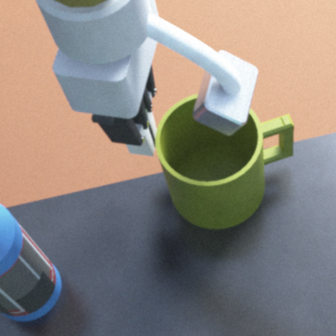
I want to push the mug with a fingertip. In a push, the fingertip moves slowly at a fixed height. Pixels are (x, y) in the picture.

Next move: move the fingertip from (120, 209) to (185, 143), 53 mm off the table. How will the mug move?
It slides, and turns clockwise by about 30° (seen from above).
